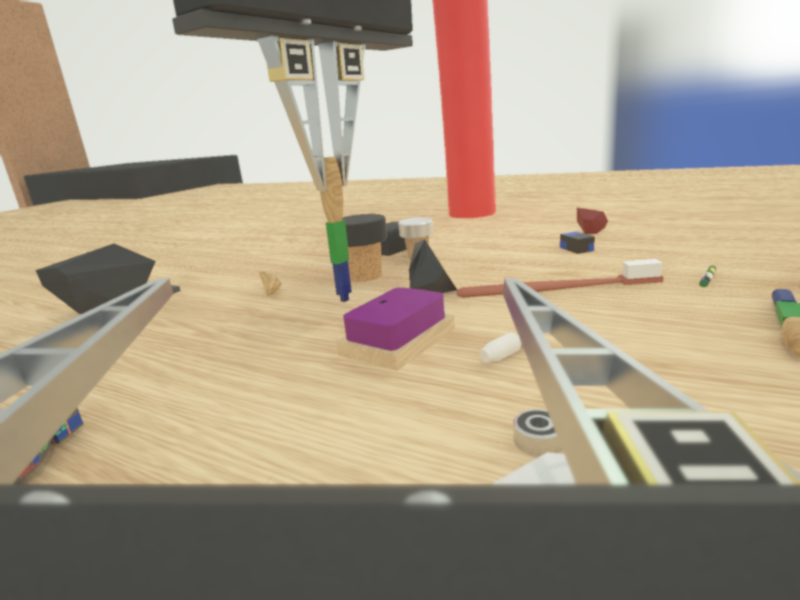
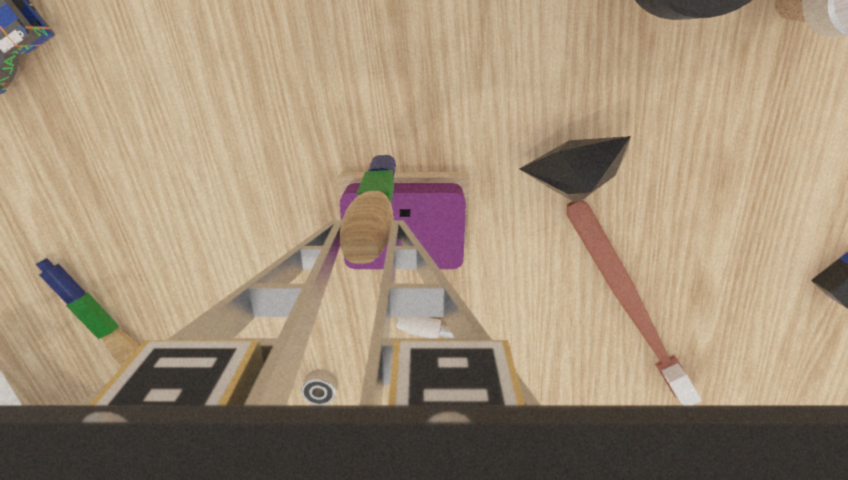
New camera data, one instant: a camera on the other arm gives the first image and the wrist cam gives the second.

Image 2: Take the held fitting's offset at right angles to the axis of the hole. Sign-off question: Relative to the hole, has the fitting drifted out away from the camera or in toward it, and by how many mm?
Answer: In toward the camera, 19 mm
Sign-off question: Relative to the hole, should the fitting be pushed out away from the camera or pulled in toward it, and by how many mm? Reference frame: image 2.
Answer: Out away from the camera, 19 mm
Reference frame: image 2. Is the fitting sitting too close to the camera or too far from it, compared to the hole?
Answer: Too close
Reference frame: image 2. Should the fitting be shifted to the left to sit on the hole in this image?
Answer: No
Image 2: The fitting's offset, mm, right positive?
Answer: -12 mm
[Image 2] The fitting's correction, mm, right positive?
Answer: 12 mm
